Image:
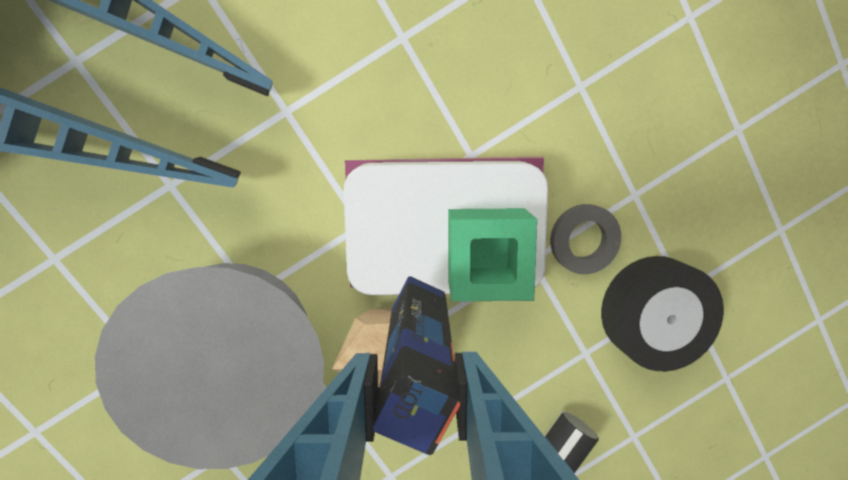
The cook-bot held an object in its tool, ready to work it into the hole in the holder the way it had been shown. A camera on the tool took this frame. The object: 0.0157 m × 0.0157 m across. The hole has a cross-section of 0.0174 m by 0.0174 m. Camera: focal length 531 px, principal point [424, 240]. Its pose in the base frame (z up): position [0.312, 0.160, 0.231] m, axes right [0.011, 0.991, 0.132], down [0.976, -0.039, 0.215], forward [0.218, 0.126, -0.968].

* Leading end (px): [418, 301]
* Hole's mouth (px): [493, 261]
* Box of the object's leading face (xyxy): [390, 274, 446, 327]
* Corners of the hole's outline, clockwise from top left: [470, 238], [518, 237], [516, 283], [469, 284]
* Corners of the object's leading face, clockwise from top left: [408, 274], [446, 292], [428, 327], [390, 310]
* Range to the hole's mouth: 19.7 cm
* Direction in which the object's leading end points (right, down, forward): [0.00, -0.23, 0.97]
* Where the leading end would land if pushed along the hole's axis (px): [418, 301]
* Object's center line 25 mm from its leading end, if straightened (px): [418, 326]
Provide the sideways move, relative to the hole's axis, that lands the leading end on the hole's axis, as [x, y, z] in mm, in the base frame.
[-15.2, 27.6, 3.6]
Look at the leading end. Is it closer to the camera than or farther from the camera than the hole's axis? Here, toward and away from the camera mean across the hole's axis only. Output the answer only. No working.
Farther
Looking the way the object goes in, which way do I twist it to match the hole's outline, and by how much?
Counterclockwise, 26°
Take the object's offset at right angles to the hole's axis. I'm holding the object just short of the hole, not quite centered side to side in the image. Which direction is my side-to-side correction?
Rightward.
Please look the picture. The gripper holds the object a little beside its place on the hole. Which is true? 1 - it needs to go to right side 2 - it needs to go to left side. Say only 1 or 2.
1
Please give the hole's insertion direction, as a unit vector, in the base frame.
[0.00, 0.13, -0.99]
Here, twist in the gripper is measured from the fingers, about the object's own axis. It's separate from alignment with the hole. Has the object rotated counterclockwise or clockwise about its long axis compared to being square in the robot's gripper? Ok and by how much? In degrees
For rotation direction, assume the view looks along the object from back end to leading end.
26° clockwise
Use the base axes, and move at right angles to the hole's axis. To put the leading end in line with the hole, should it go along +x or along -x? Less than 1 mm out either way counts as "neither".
-x
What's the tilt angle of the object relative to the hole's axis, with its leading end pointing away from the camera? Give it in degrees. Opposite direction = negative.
0
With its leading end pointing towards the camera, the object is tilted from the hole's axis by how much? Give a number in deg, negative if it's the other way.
0
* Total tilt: 0°
